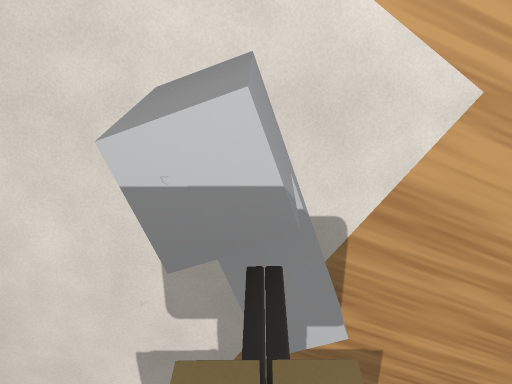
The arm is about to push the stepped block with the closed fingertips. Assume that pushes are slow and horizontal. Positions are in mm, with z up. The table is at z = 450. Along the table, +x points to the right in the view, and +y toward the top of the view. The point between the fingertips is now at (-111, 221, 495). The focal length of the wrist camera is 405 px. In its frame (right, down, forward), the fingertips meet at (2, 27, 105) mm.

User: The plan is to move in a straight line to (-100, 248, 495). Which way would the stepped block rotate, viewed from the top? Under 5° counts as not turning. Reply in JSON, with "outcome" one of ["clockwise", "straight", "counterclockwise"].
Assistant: {"outcome": "counterclockwise"}

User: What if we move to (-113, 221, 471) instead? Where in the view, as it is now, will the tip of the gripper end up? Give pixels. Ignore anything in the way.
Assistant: (255, 246)

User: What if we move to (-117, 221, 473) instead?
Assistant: (242, 250)

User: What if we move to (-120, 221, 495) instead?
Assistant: (227, 296)

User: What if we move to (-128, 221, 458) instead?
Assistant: (211, 224)

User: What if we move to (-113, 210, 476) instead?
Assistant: (255, 284)
